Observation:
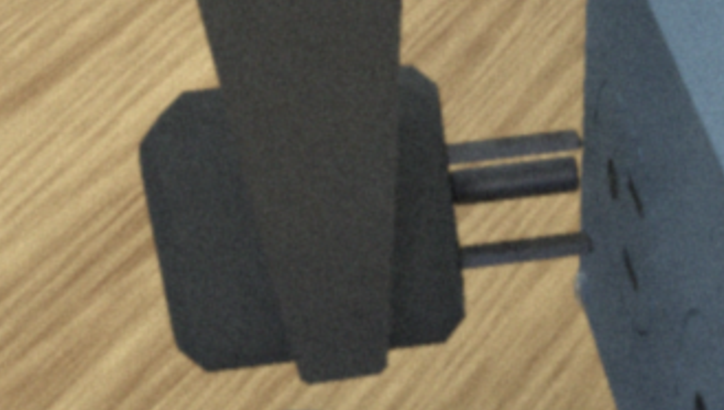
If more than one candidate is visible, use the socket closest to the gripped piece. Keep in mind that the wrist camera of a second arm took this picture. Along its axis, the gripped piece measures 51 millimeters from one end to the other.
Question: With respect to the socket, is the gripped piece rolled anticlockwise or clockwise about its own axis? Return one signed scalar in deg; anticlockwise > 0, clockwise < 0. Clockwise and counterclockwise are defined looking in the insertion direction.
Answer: 29
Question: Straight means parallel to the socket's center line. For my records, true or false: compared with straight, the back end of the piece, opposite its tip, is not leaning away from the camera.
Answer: False
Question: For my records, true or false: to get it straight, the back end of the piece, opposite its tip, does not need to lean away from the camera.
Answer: True
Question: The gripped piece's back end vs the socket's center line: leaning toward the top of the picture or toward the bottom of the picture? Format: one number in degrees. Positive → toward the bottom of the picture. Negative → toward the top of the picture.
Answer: -1
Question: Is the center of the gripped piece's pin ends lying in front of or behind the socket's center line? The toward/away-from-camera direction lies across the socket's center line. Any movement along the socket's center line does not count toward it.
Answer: In front
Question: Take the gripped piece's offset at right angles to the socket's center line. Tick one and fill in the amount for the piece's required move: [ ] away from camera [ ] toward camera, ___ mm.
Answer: Away from camera, 8 mm
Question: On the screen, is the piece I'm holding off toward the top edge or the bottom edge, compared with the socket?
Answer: top
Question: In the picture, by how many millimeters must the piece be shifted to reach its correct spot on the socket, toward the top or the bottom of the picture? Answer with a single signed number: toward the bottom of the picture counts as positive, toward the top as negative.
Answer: +4 mm
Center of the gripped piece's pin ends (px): [581, 182]
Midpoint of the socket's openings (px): [623, 208]
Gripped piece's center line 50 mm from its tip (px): [177, 231]
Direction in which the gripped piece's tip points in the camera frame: [0.99, -0.13, 0.04]
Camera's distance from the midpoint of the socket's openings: 21.4 cm
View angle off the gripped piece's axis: 87°
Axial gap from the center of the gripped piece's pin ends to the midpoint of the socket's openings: 7 mm
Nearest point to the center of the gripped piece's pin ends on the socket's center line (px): [574, 215]
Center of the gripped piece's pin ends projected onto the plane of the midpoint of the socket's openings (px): [633, 175]
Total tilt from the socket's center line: 8°
